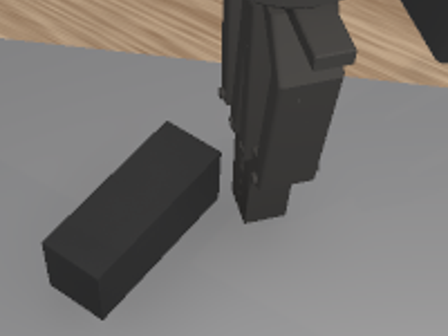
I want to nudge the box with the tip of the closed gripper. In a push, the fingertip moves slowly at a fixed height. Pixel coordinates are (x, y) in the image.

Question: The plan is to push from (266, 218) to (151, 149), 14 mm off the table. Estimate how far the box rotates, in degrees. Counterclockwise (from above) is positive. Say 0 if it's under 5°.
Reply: 45
